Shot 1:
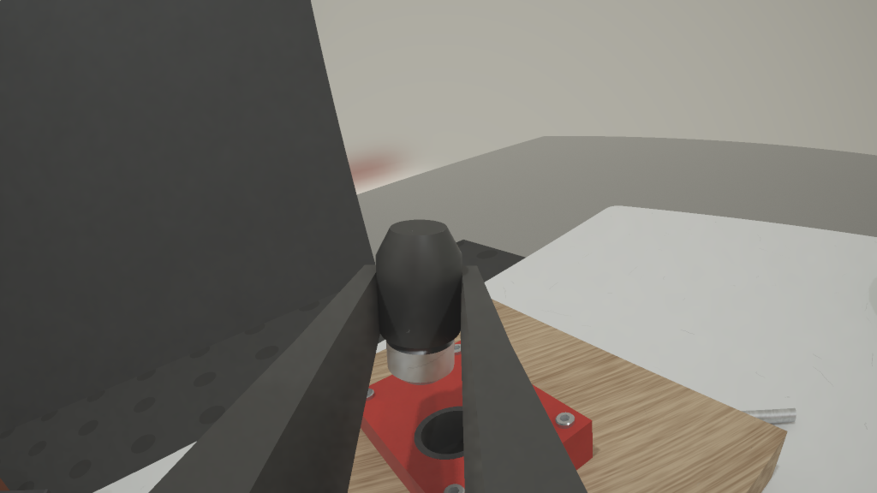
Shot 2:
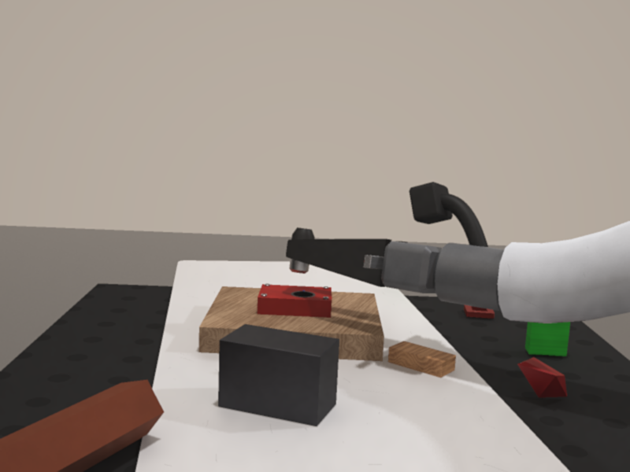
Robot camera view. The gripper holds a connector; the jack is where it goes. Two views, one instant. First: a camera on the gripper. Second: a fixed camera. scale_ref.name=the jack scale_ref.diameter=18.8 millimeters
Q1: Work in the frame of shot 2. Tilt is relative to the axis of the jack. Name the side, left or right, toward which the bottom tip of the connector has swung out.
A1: left
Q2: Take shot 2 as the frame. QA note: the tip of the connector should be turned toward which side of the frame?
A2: Right
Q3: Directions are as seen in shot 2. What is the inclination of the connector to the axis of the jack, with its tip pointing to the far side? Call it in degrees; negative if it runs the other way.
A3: -11
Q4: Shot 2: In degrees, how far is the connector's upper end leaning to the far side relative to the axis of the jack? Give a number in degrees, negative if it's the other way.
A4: 11
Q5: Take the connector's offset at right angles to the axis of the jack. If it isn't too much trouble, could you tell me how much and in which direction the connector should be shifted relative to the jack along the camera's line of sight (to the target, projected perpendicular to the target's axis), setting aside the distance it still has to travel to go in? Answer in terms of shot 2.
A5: 2 mm away from the camera
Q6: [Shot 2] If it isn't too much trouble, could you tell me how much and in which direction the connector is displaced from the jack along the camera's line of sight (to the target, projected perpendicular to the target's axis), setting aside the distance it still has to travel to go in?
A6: 2 mm toward the camera
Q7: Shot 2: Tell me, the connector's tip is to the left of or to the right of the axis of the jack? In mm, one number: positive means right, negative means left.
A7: -5
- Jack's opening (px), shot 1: [452, 431]
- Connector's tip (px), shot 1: [420, 371]
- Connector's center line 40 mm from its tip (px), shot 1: [418, 232]
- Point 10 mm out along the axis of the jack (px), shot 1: [445, 406]
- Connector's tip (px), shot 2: [298, 272]
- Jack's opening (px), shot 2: [303, 294]
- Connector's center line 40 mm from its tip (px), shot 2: [304, 229]
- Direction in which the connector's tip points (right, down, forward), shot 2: [-0.14, 0.99, 0.00]
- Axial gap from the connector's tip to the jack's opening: 21 mm
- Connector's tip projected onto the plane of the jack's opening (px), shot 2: [297, 294]
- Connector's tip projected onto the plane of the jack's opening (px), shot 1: [436, 426]
